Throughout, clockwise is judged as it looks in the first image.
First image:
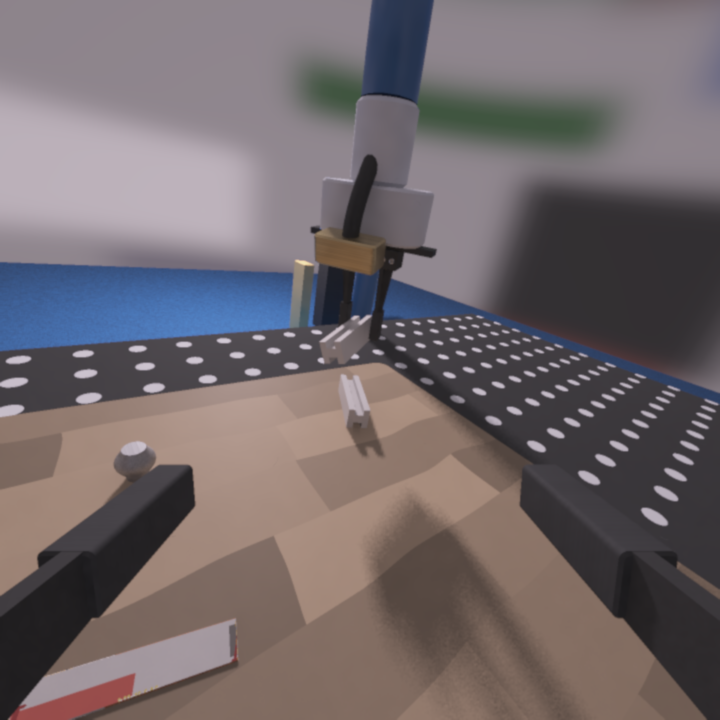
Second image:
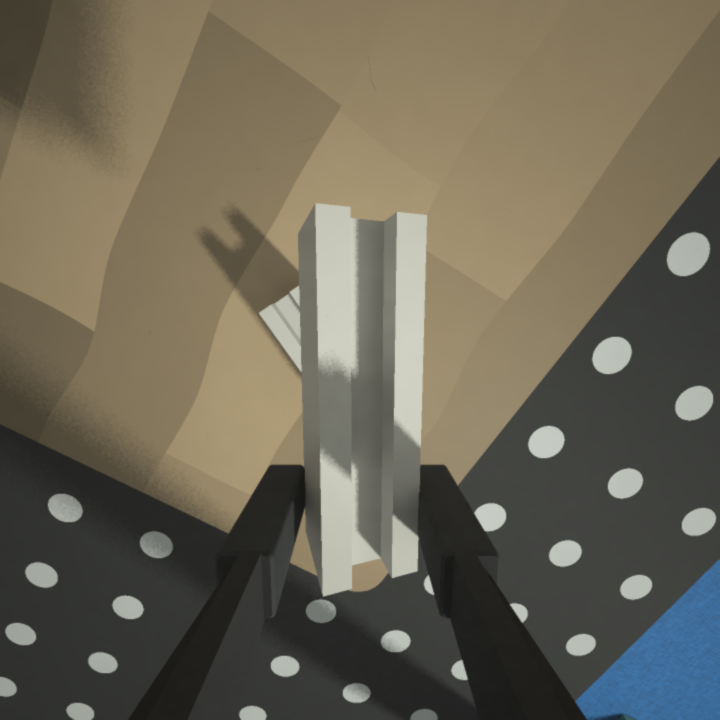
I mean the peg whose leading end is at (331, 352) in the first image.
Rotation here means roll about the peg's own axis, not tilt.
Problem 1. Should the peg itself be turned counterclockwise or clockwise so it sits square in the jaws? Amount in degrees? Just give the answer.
clockwise, 18 deg
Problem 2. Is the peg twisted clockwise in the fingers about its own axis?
no
